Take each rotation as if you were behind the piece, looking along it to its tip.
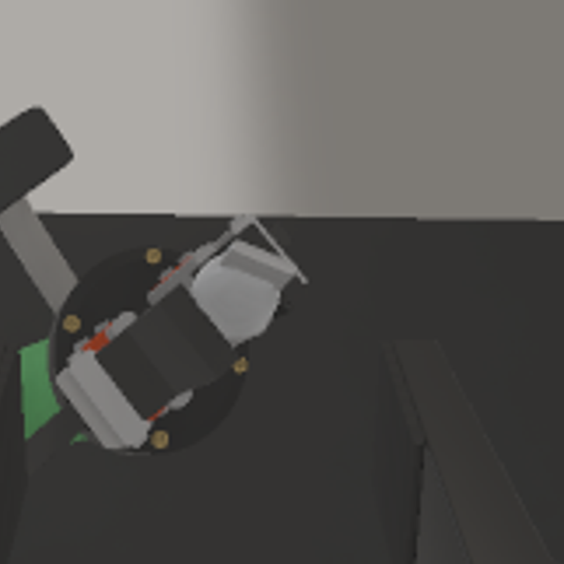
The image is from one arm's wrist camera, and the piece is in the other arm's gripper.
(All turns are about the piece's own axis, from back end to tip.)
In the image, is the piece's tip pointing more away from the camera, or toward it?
toward
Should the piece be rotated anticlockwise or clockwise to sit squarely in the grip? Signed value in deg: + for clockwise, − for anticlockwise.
-28
